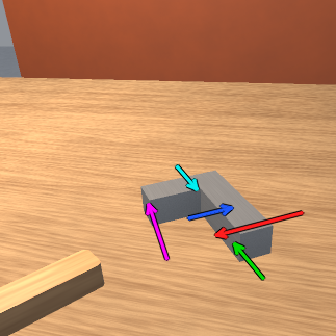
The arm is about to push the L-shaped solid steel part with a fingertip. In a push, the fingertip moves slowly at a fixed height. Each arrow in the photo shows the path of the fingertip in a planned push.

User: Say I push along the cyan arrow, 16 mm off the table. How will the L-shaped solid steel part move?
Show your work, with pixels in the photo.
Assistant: The push goes from [177, 166] to [196, 189].
In the photo, it goes mostly down.
The center of mass is at [208, 207]. Projected to the push's height, it's at [208, 201].
The push's line passes through the center of mass.
Pushing down, through the center of mass, slides it with almost no turn.
Answer: It slides along with almost no turn.
